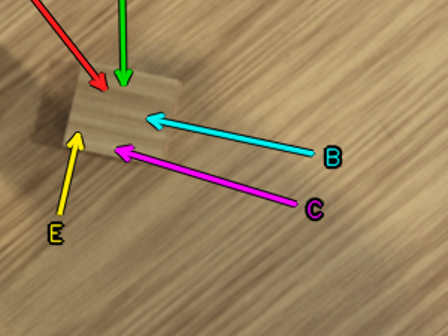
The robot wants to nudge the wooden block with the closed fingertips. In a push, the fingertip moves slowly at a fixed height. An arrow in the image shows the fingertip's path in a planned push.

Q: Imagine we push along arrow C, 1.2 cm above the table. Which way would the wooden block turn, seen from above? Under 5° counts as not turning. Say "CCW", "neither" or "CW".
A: CW
